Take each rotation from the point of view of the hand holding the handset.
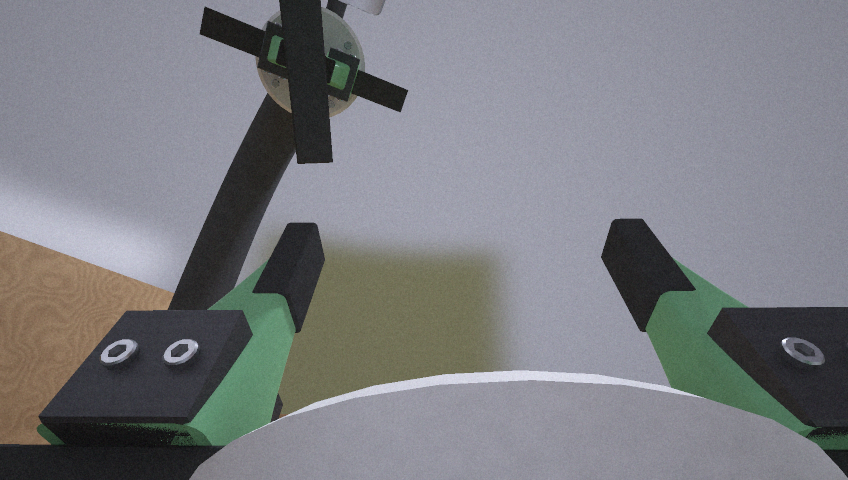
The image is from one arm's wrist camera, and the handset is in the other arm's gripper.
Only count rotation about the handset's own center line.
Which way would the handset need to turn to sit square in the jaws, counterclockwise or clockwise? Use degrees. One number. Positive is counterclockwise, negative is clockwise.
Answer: 21

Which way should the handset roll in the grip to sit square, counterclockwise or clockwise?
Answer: Counterclockwise

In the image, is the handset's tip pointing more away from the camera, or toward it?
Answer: Toward
